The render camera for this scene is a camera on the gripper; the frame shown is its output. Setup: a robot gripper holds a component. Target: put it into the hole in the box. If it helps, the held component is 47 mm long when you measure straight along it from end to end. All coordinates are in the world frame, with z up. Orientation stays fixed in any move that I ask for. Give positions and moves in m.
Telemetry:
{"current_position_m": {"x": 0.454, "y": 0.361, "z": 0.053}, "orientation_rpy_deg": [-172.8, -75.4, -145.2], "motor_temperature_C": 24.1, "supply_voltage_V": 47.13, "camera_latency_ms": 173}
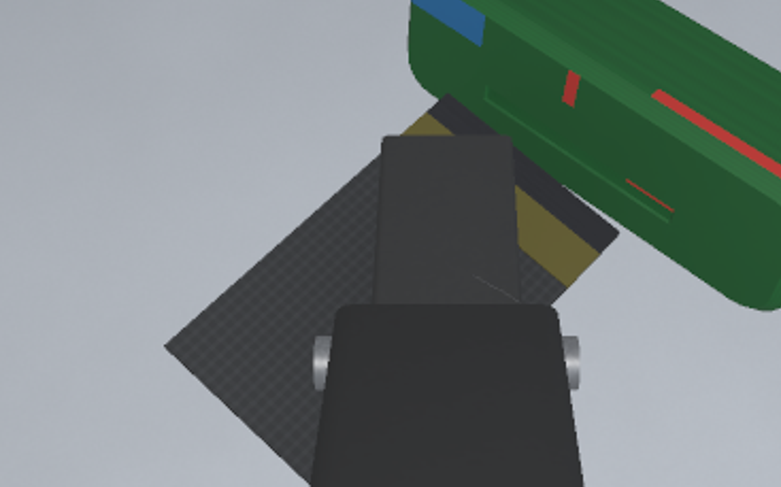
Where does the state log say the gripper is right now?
{"x": 0.454, "y": 0.361, "z": 0.053}
